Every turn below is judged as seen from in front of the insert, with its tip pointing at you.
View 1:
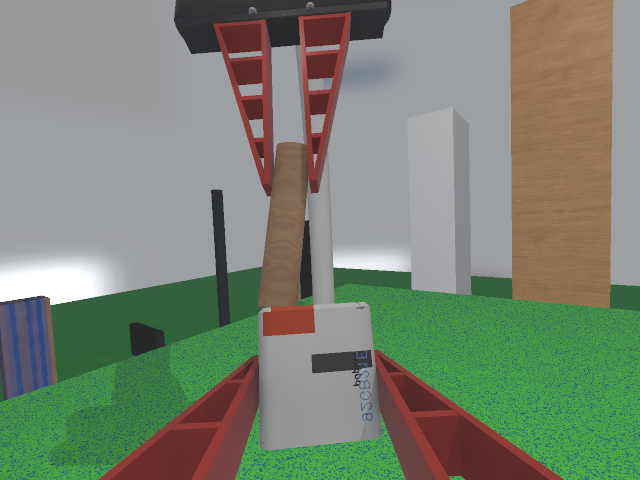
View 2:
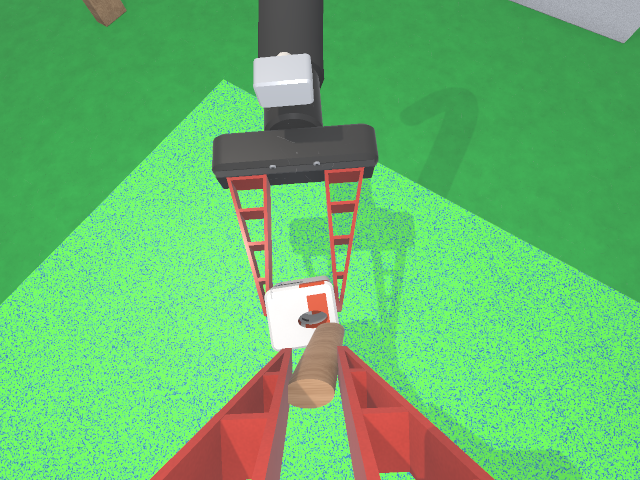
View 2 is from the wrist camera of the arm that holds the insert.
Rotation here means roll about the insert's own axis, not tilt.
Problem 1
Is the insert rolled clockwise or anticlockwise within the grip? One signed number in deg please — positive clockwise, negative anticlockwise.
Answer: 4
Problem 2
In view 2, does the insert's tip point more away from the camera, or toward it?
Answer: away
